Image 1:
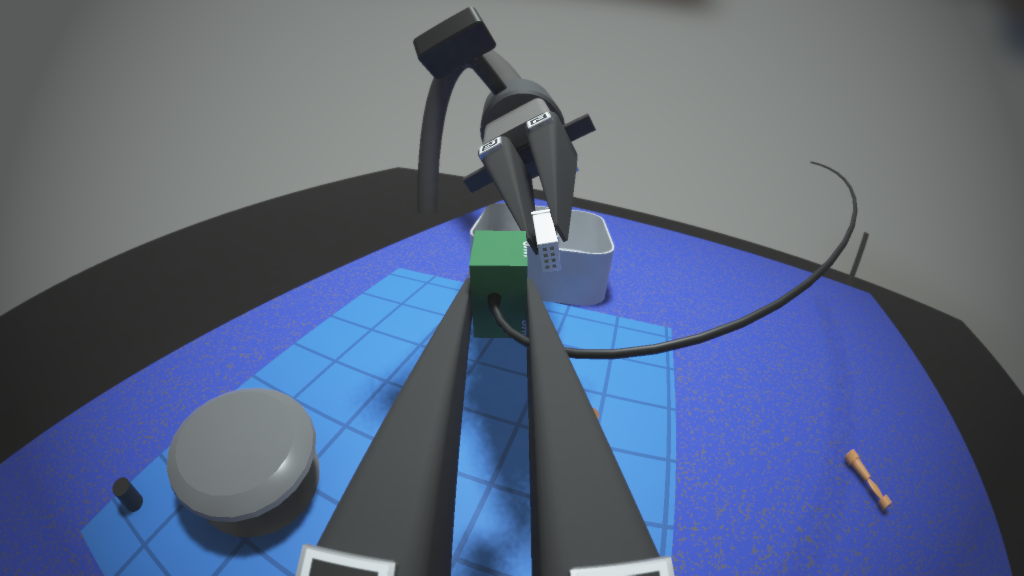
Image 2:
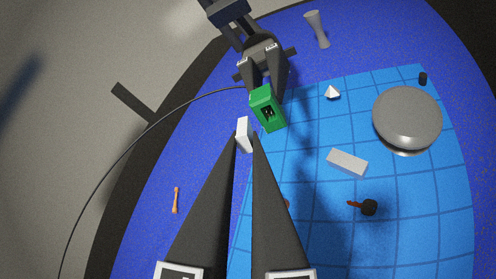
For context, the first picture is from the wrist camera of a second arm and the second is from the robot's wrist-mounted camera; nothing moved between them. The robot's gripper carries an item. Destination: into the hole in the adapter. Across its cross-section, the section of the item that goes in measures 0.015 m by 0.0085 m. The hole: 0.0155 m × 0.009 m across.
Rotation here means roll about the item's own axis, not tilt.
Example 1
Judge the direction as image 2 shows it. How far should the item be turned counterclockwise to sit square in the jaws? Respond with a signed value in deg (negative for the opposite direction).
-19
